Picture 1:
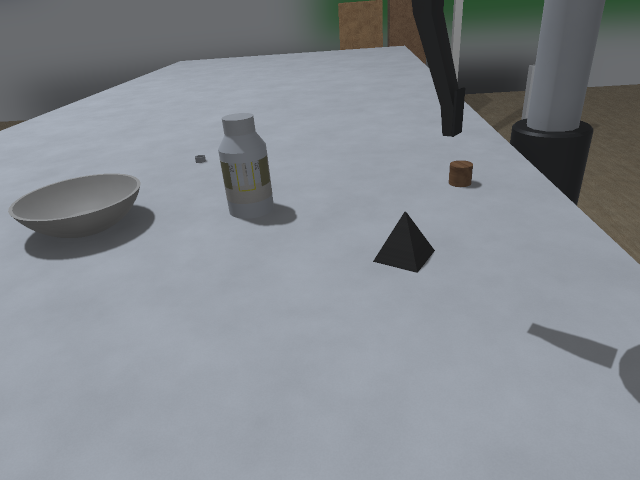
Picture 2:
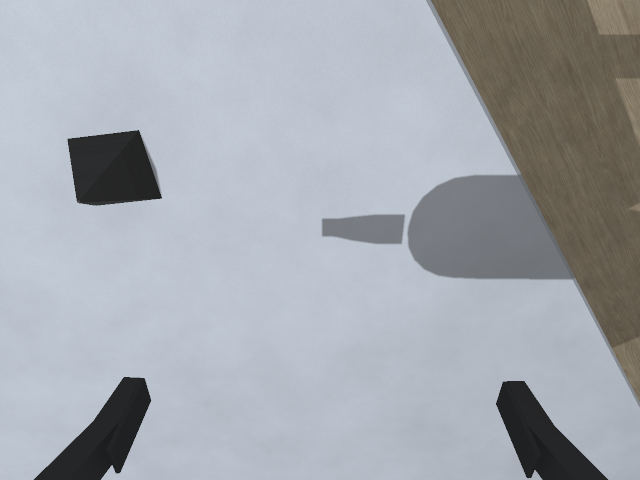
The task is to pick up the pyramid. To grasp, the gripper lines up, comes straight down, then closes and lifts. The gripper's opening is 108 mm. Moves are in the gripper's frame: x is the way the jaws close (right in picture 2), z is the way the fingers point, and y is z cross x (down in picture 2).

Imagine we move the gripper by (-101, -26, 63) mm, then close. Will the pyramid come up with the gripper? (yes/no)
no

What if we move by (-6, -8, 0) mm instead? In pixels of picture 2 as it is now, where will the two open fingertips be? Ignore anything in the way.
(121, 369) and (483, 372)

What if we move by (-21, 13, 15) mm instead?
(114, 379) and (417, 382)
